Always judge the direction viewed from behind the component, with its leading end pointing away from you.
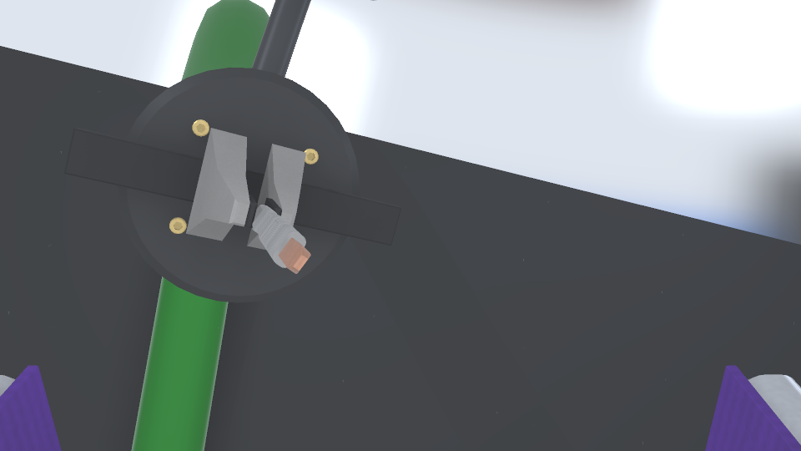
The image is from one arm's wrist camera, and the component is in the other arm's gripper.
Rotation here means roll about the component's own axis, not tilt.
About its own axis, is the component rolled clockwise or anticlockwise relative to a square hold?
Anticlockwise
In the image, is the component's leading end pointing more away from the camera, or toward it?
Toward
